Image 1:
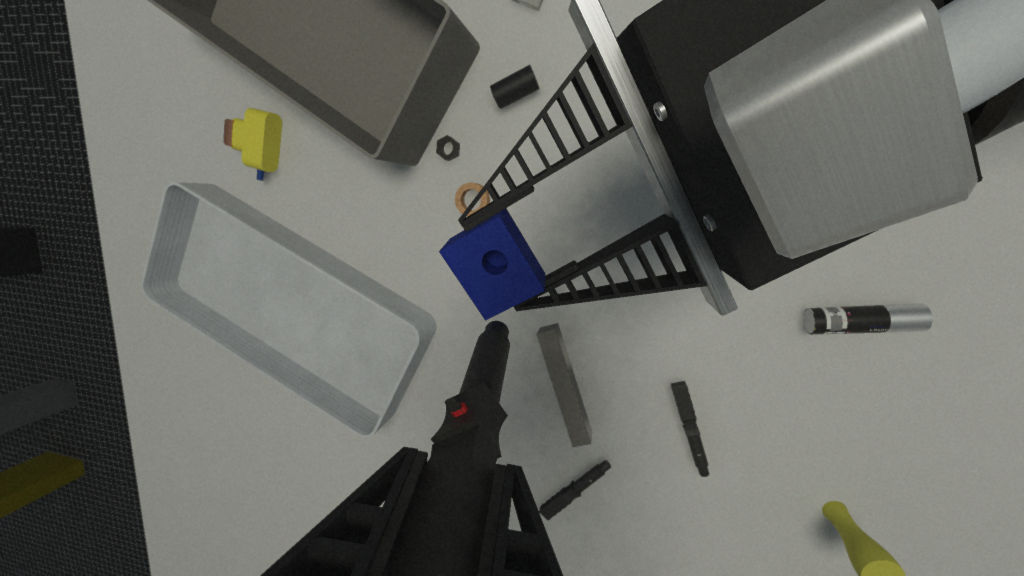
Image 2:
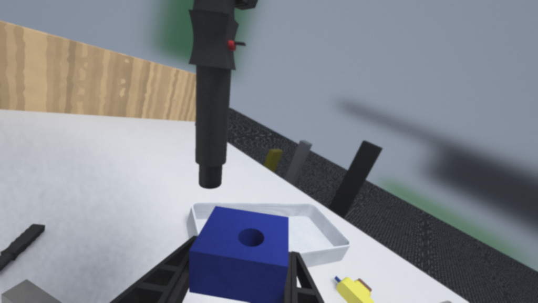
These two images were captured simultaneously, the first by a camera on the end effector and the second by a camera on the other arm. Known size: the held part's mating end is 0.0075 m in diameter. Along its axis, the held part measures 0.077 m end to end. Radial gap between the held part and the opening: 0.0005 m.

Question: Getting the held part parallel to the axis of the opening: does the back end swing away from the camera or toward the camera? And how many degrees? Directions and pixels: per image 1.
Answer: 0 deg

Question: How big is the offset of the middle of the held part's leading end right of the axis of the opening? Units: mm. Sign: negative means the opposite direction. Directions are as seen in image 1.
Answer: +7.2

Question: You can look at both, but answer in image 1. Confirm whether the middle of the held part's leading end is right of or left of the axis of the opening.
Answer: Right

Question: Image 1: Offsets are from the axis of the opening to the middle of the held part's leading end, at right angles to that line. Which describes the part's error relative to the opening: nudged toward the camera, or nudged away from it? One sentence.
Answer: It's nudged away from the camera.

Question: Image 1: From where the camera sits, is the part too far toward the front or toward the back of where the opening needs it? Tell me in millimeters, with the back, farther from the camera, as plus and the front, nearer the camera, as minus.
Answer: +16.4 mm
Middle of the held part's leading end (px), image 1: (496, 330)
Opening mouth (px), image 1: (494, 262)
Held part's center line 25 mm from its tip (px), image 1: (484, 378)
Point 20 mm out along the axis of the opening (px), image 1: (485, 286)
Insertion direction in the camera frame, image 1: [0.09, -0.38, 0.92]
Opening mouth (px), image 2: (251, 237)
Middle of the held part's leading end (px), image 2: (210, 183)
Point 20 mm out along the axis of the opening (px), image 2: (257, 180)
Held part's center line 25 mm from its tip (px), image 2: (212, 108)
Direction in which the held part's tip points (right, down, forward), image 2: [-0.12, 0.94, 0.32]
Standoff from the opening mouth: 12.5 mm
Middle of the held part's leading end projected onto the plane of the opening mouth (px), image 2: (209, 215)
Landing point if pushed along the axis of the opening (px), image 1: (501, 313)

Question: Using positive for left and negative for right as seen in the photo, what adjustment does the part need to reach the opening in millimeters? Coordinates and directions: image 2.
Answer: -14.3 mm

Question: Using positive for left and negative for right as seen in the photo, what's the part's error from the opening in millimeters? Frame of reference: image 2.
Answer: +14.3 mm
